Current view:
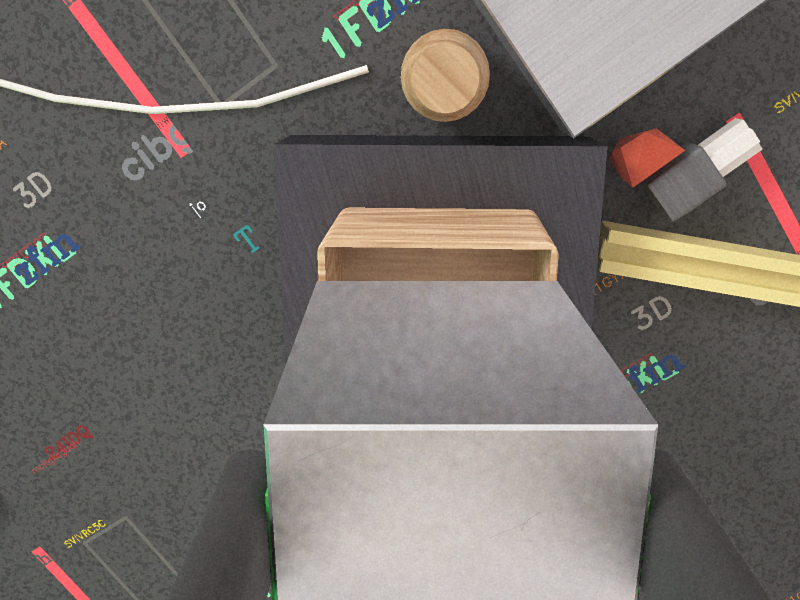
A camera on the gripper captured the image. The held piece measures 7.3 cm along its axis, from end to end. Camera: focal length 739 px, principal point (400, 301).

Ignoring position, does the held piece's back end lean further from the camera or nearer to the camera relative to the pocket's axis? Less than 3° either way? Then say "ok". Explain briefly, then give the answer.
If it were straight, the held piece would be seen about 23° from end-on
It's seen about 23° from end-on
Its back end leans 23 - 23 = 0°
Answer: ok

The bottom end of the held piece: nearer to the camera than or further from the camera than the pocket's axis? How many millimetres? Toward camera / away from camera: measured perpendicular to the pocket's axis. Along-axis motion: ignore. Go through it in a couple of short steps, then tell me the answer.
Leading end at (435, 364), pocket at (435, 329)
Gap along the axis ≈ 16.3 mm
Pushed straight in, it lands at (436, 339)
Its miss has a component of 10.1 px further from the camera
Scale that way ≈ 3.54 px/mm
Offset = 10.1 / 3.54 = 2.9 mm
Answer: further, 2.9 mm

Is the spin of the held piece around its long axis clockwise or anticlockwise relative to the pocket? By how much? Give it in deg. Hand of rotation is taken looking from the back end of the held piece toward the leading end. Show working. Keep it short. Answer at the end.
Across its leading end, its midline runs from (322, 364) to (548, 364)
Matched to the pocket, that would run from (322, 364) to (548, 364)
So it's rolled about 0°
Answer: 0°

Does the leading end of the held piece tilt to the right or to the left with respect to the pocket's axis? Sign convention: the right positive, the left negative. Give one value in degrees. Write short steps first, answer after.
Leading end at (435, 364)
50 mm back along its center line: (448, 473)
If it were straight, that would be at (434, 474)
The difference has a component of 14.2 px to the right
At about 5.58 px/mm, that's 14.2 / 5.58 = 2.5 mm
Its back end leans asin(2.5 / 50) = 3° that way, so its leading end points to the left
Answer: -3
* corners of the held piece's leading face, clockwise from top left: (320, 282), (553, 282), (543, 439), (325, 439)
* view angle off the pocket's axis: 21°
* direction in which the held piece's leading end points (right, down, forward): [0.00, -0.31, 0.95]
